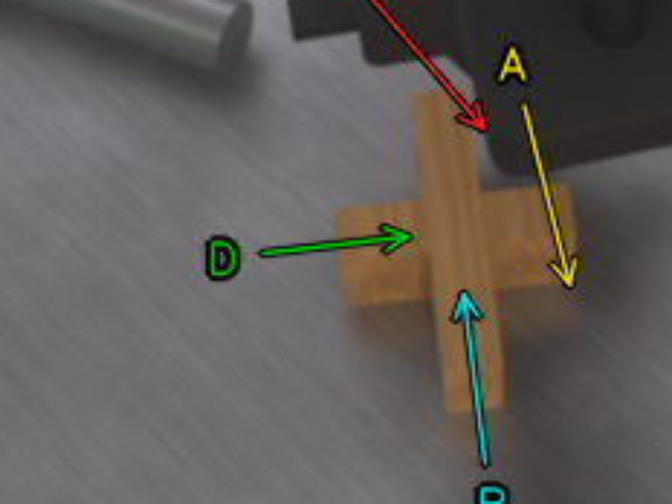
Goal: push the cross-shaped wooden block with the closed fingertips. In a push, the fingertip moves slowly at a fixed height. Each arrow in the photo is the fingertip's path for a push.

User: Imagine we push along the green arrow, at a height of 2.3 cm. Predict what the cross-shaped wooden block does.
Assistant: It slides along with almost no turn.
